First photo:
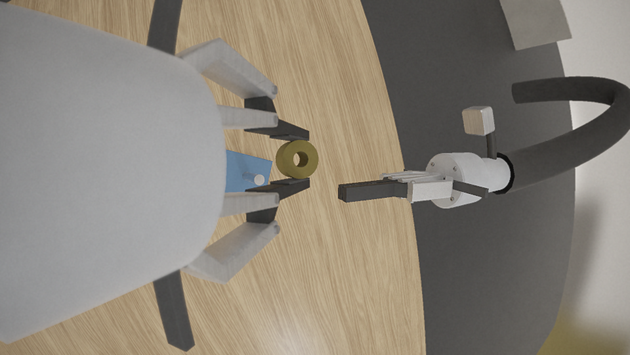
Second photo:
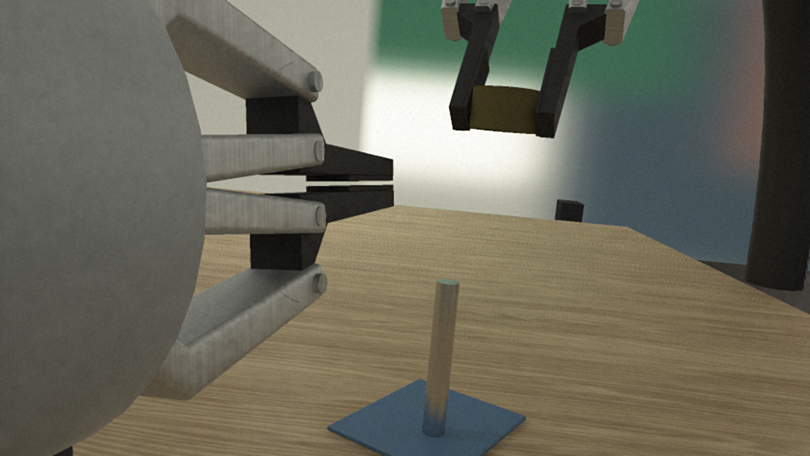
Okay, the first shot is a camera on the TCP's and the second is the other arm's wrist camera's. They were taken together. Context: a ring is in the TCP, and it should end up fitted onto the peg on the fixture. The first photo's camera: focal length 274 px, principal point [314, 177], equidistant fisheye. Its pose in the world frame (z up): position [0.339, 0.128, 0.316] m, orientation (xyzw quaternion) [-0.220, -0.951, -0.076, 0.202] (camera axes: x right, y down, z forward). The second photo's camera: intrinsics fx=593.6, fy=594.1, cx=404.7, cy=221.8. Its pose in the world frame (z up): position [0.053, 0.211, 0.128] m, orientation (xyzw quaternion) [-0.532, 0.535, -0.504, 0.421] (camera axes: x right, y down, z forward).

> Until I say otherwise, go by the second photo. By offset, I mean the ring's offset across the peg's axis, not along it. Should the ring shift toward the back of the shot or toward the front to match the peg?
Toward the back
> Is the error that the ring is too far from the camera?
No
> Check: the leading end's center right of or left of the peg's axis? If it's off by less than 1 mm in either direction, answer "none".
Right
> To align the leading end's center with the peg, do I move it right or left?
Left
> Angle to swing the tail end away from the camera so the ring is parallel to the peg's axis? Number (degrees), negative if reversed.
0
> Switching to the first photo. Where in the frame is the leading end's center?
[292, 159]
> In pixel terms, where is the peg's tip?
[259, 179]
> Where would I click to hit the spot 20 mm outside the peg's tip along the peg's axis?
[264, 181]
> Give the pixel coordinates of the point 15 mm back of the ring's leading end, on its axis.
[300, 159]
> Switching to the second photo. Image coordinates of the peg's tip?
[448, 281]
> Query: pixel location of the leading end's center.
[502, 131]
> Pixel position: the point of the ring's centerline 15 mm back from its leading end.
[506, 91]
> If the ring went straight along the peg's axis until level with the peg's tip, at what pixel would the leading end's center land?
[485, 293]
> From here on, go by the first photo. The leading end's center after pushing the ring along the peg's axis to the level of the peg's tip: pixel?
[269, 159]
